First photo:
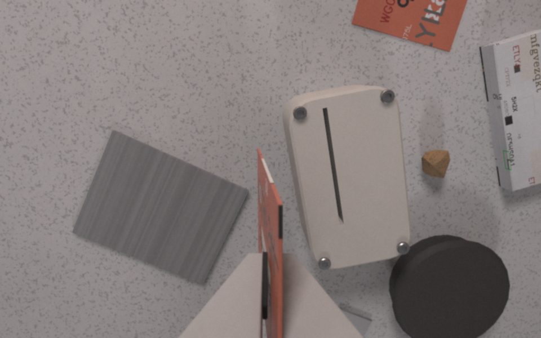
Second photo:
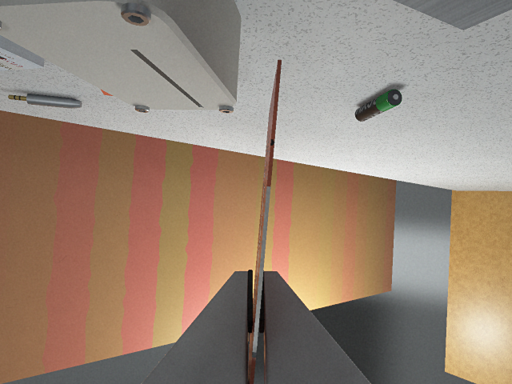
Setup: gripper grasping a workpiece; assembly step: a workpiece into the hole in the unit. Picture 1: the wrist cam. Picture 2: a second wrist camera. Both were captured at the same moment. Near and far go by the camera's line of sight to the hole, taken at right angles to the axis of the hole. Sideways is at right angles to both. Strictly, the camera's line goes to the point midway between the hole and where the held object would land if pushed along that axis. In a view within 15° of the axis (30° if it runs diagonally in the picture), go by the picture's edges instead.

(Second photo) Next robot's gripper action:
Tilt the workpiece's tail end 3° closer to the camera, pivoting on its leading end. Roll it 11° counterclockwise, as seen from its tail end. Move the workpiece 31.8 mm left and 20.3 mm farther from the camera. Then slide it straight in.
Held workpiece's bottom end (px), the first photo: (258, 208)
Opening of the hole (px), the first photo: (333, 168)
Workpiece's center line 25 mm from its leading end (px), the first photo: (262, 228)
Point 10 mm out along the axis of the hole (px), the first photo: (338, 174)
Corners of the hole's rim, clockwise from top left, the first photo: (322, 109), (327, 108), (343, 223), (339, 224)
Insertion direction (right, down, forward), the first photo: [-0.06, -0.24, 0.97]
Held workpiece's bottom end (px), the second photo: (273, 92)
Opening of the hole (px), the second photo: (175, 85)
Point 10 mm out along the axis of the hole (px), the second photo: (173, 113)
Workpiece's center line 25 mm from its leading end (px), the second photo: (266, 174)
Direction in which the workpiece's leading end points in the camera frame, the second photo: [0.09, -1.00, -0.02]
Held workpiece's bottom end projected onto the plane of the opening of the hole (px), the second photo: (274, 72)
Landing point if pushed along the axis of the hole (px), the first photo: (258, 204)

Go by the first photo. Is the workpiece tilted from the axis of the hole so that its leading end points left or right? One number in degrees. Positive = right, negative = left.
-3

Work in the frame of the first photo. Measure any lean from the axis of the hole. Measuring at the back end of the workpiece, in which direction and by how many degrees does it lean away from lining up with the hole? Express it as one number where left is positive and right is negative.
-3°

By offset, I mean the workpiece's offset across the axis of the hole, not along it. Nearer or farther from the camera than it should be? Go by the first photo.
farther

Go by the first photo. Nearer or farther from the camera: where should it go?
nearer
